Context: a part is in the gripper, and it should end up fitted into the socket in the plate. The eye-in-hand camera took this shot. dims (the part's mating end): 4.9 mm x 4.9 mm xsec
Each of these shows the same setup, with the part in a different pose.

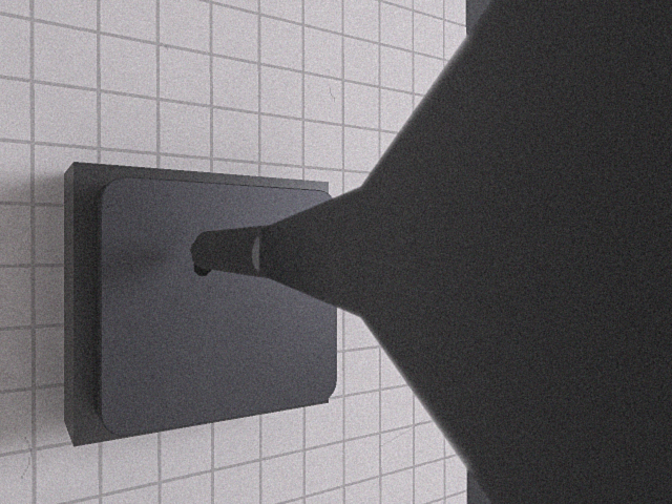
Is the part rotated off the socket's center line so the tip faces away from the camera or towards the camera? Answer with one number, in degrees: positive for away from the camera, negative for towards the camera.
1

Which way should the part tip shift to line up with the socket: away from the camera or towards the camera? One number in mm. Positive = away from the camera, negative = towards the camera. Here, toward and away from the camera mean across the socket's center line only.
5
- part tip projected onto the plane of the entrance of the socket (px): [188, 249]

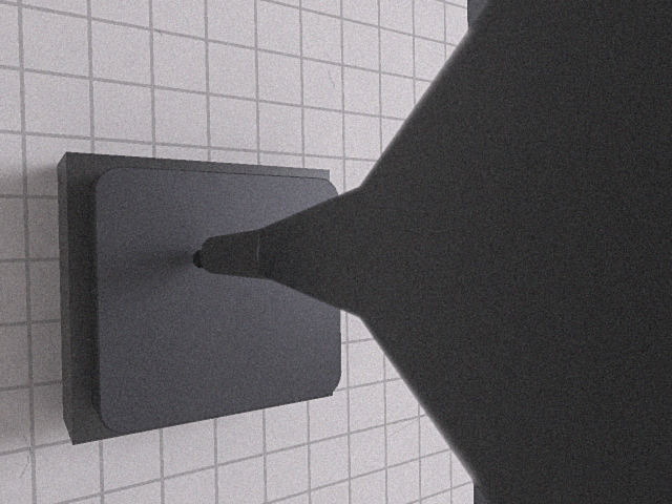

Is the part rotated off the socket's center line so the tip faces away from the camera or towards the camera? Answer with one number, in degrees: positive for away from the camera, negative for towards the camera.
3

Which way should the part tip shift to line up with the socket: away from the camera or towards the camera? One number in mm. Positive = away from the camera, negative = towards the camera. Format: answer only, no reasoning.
0
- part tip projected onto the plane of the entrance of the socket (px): [201, 255]

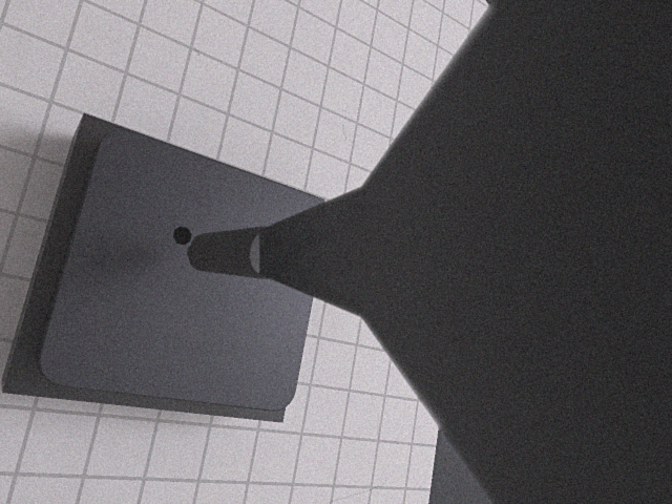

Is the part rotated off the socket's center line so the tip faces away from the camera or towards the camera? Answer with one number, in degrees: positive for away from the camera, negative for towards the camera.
2
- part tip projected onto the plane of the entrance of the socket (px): [183, 255]

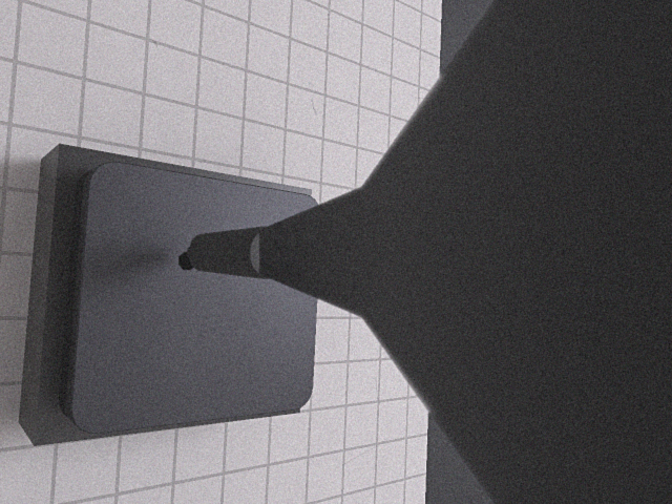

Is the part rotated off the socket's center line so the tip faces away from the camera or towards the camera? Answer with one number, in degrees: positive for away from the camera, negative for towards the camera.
6

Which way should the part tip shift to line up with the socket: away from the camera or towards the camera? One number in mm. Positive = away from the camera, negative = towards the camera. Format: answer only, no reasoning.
1
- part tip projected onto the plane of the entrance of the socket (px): [184, 253]

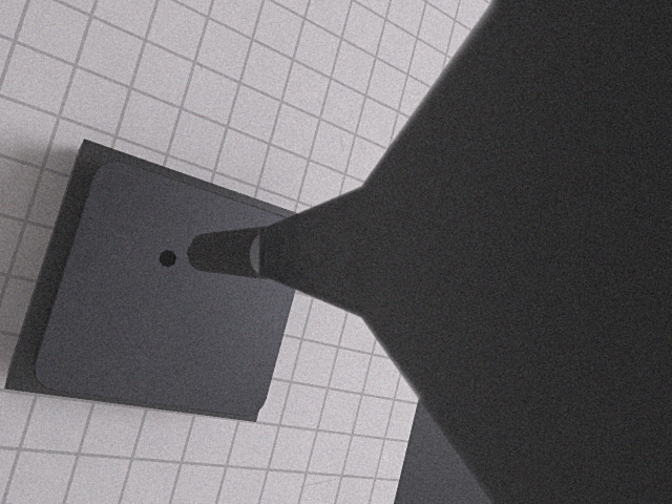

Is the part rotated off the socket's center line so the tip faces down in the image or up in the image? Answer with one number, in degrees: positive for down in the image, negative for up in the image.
2

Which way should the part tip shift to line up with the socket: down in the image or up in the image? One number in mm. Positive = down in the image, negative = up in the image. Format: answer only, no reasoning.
3
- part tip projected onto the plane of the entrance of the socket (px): [171, 249]

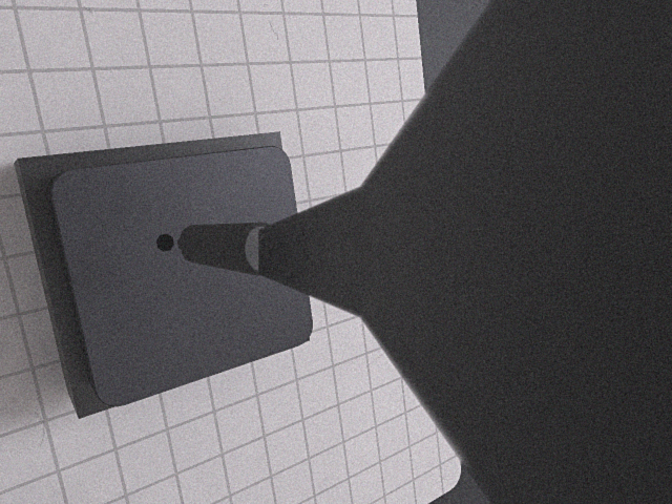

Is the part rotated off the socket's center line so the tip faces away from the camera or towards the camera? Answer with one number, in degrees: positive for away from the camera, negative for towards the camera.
0

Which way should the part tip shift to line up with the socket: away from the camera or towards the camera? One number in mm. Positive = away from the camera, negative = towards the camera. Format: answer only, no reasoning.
1
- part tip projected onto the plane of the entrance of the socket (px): [163, 237]

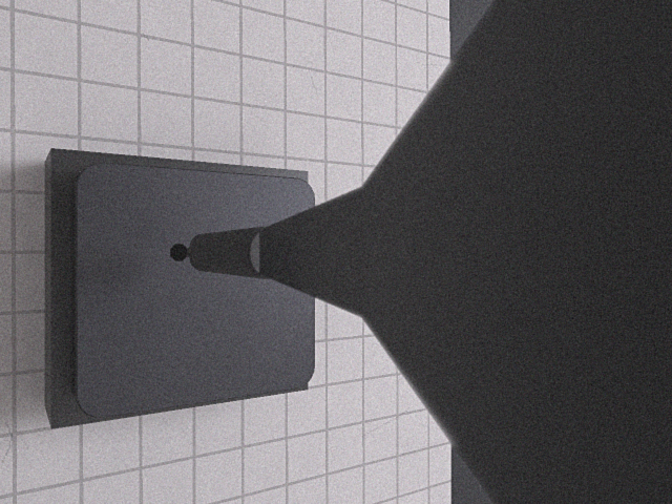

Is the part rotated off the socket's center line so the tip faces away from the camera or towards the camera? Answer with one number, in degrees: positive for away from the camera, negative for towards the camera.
0

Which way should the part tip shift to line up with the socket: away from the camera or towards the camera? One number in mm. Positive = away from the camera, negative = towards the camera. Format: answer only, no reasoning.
0
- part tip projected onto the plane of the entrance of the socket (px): [179, 252]

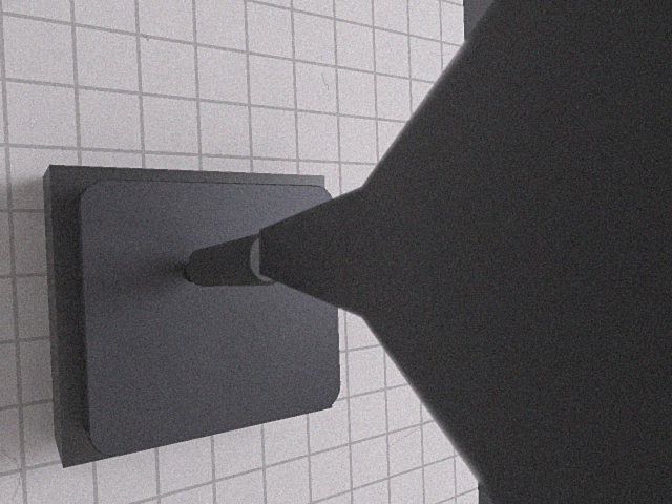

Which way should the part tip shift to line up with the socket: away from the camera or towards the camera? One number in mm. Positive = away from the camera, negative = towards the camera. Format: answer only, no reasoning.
0
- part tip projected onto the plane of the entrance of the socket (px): [192, 268]
